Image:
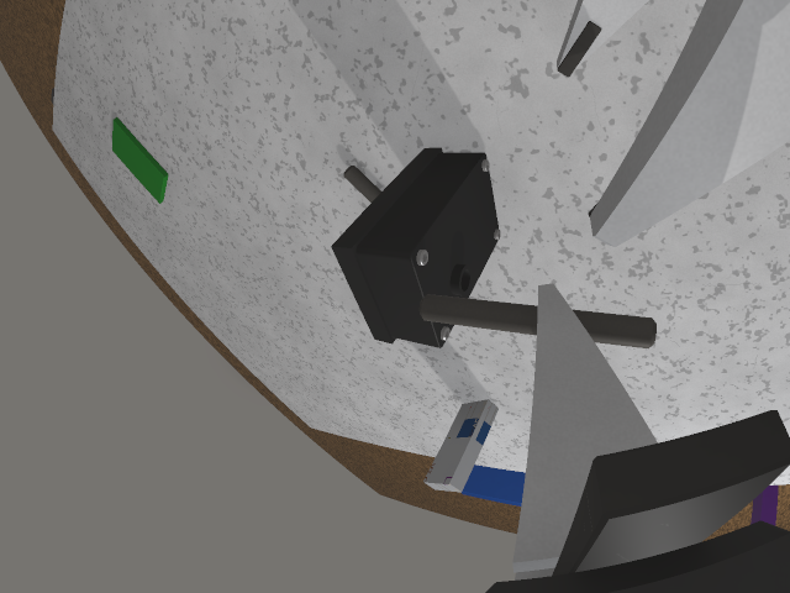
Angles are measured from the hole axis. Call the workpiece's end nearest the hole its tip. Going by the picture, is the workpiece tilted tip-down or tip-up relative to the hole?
tip-down

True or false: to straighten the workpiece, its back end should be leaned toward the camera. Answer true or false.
true

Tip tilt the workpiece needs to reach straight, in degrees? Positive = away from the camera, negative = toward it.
+2.2°

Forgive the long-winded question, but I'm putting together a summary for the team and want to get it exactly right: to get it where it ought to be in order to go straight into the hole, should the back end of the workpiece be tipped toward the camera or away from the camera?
Toward

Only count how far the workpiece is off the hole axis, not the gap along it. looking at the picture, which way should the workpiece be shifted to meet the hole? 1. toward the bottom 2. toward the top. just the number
2

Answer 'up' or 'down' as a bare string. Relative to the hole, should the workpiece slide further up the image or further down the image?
up

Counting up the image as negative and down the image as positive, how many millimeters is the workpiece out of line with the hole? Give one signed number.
+12.5 mm

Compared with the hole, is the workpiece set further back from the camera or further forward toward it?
Further forward

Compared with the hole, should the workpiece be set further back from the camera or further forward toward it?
Further back
